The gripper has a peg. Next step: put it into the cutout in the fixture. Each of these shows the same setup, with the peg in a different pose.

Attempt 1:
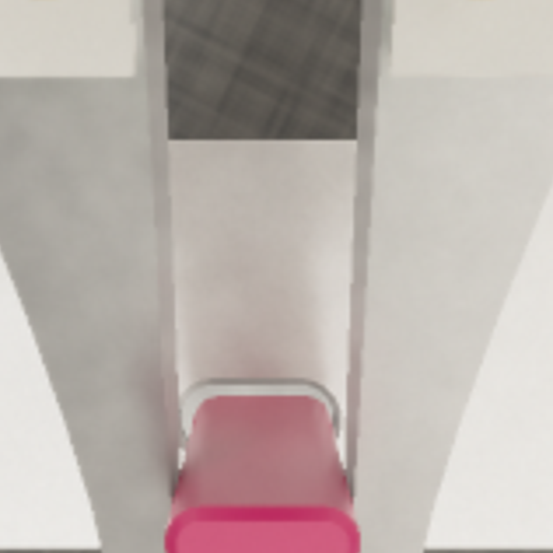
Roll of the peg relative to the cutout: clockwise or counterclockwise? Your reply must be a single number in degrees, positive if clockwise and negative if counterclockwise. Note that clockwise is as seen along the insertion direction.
0
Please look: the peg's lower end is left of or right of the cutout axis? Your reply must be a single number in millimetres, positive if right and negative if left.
0.5
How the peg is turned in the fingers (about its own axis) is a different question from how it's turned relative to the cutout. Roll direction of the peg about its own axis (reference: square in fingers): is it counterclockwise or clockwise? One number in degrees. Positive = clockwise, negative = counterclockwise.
0
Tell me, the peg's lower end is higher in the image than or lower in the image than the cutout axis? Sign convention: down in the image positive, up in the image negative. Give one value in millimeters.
-0.2
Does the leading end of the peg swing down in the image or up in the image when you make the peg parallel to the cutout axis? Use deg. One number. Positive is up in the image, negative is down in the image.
0
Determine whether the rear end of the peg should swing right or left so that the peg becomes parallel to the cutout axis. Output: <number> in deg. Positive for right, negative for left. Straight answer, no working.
0
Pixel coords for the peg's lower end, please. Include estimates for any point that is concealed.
[262, 420]

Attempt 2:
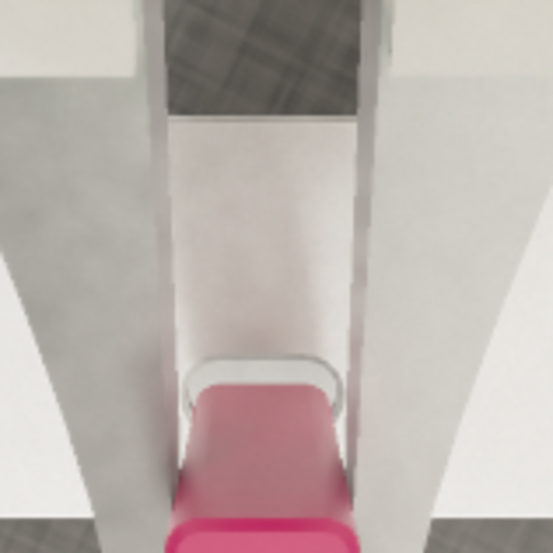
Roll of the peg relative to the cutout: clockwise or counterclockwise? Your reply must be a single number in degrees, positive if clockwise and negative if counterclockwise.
0
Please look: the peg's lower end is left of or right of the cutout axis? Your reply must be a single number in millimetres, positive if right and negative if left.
0.0
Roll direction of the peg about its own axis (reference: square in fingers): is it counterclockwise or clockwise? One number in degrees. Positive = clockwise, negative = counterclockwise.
0
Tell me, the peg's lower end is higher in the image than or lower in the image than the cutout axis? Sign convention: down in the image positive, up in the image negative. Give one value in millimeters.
0.0
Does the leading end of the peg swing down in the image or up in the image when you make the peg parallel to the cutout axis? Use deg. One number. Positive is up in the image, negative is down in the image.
0
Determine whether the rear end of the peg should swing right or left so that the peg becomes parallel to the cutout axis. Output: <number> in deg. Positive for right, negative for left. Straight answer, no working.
0
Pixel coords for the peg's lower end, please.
[262, 408]

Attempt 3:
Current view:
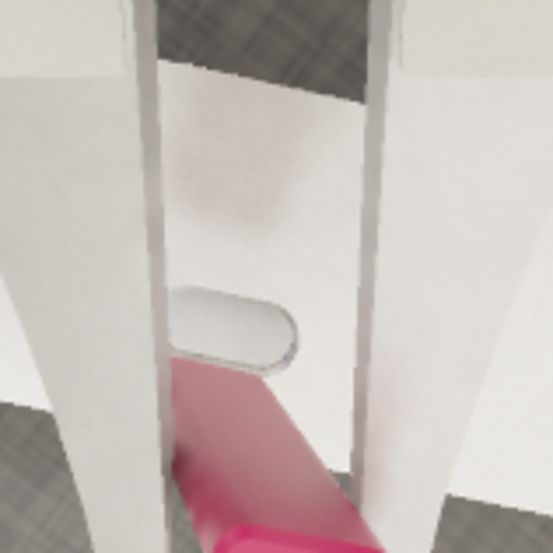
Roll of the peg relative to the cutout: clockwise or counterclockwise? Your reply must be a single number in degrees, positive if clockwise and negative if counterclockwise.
2
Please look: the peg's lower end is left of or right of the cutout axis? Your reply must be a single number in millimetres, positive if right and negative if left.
-1.6
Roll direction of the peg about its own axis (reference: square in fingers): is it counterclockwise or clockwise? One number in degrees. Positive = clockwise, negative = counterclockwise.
14
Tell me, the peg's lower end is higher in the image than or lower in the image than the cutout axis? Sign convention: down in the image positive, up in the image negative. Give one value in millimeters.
1.8
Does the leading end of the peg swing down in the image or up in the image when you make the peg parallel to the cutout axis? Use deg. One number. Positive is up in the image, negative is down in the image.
-3
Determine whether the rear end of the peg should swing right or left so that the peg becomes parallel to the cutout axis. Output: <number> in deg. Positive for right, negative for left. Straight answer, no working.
-8
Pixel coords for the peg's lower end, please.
[202, 388]

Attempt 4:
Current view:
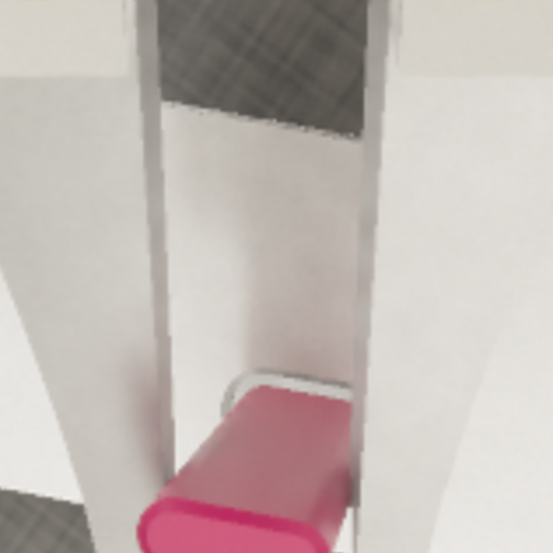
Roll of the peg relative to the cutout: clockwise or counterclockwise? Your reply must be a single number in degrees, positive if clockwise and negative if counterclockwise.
0
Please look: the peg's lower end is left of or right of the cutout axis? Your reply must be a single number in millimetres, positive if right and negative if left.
0.4
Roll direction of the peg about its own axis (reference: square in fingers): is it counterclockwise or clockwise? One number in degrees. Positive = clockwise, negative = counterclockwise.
10
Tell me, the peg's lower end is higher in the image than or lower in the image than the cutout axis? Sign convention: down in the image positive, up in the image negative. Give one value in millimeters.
-0.2
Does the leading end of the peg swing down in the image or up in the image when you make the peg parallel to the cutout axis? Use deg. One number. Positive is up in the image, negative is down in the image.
0
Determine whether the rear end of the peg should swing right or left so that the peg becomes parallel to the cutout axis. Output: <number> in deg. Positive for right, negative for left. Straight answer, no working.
0
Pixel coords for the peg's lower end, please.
[307, 418]

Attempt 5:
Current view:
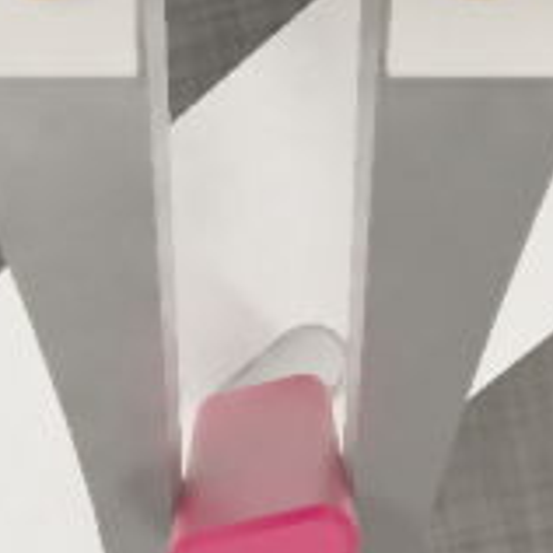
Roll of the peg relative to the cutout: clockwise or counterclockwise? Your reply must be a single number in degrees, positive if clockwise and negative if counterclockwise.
26
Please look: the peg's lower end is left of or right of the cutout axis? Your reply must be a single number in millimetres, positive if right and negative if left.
-1.6
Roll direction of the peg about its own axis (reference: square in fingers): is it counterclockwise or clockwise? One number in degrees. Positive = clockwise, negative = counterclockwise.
-13
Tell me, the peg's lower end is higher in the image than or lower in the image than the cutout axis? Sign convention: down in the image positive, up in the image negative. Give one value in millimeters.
0.6
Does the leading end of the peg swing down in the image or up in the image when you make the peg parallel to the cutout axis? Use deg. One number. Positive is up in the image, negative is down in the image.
0
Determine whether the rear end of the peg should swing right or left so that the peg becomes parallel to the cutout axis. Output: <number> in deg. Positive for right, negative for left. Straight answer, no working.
0
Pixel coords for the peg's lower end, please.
[262, 408]

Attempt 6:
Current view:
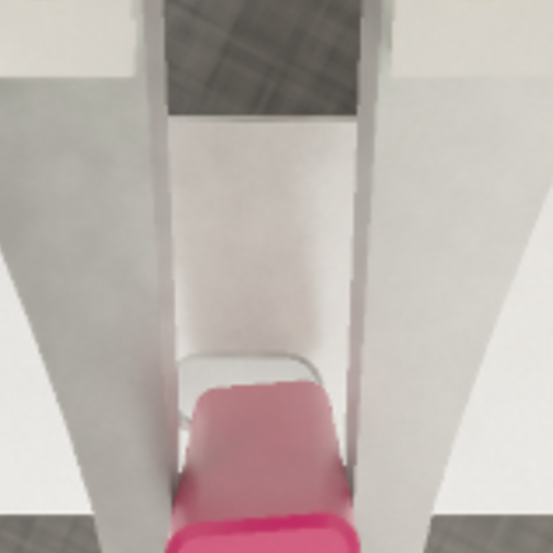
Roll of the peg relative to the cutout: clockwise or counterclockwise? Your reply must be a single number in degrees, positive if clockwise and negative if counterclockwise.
-5
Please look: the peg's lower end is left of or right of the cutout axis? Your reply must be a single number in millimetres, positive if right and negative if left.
2.0
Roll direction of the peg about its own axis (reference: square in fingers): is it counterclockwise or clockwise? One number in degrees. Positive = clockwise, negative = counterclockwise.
-5
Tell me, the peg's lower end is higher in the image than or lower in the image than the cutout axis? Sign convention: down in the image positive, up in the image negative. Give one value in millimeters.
-0.1
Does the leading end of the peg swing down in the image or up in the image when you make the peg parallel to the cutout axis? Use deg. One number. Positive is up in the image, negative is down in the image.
0
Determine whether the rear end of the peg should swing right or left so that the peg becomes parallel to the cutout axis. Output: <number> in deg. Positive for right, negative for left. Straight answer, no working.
0
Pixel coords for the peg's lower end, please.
[262, 408]

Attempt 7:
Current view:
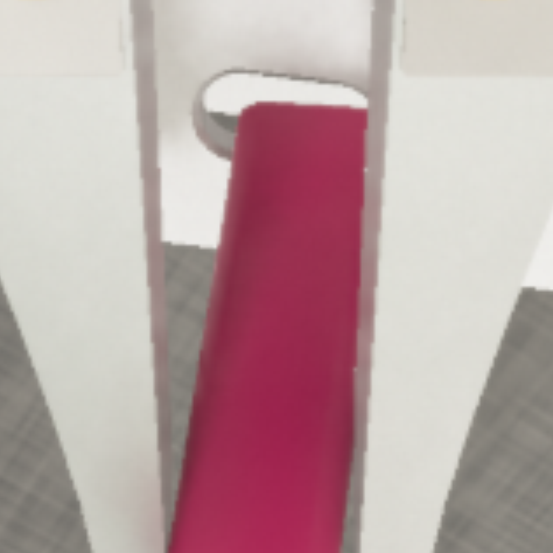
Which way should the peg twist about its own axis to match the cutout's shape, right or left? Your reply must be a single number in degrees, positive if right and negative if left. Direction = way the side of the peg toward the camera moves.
7
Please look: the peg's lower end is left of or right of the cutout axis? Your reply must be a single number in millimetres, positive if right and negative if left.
2.4
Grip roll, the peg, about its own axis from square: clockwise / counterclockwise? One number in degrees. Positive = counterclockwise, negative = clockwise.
3
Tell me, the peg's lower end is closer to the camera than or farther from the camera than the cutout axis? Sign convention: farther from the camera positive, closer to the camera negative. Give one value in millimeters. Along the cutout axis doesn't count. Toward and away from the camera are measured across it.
-1.3
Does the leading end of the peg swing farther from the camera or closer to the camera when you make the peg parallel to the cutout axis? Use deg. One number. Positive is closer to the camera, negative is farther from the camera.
-27
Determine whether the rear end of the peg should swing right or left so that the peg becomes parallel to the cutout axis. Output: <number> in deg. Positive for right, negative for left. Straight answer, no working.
1
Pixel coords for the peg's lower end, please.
[316, 117]

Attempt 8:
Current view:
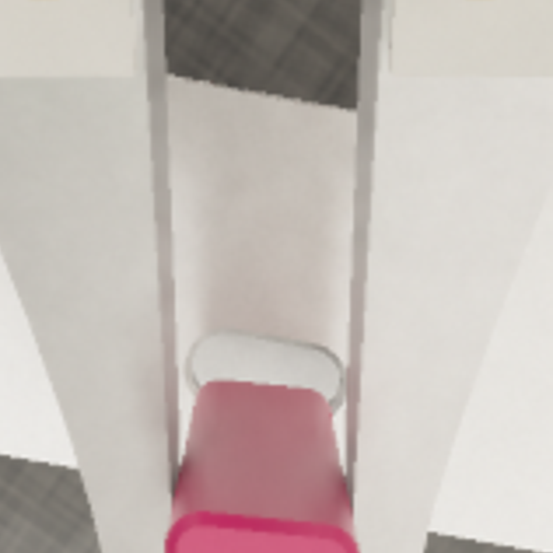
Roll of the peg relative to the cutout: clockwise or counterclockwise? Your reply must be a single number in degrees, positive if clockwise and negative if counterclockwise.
-4
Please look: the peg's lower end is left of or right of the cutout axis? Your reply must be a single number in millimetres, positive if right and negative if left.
-0.4
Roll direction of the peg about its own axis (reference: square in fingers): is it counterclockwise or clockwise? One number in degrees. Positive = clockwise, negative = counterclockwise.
6
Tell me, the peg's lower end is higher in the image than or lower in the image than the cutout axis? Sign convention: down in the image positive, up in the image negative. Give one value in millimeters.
1.9
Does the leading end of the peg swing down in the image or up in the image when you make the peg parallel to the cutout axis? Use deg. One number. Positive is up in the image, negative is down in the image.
0
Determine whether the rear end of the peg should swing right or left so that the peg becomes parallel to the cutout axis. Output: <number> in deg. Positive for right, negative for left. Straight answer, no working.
0
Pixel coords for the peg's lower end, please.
[262, 408]
